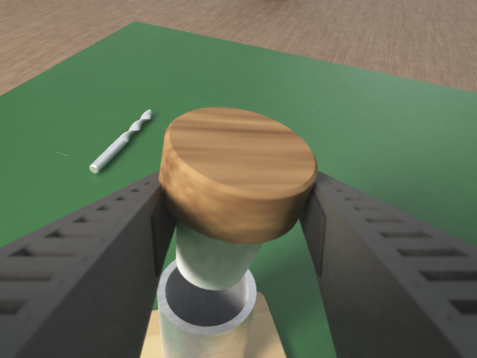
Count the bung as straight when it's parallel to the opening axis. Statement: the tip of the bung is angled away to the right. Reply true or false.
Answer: false

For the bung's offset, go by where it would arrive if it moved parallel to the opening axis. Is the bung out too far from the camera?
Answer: No

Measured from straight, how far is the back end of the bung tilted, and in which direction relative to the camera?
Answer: 3°, away from the camera

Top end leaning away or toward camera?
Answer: away

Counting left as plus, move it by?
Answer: 0.8 mm

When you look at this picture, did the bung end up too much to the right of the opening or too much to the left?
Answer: right
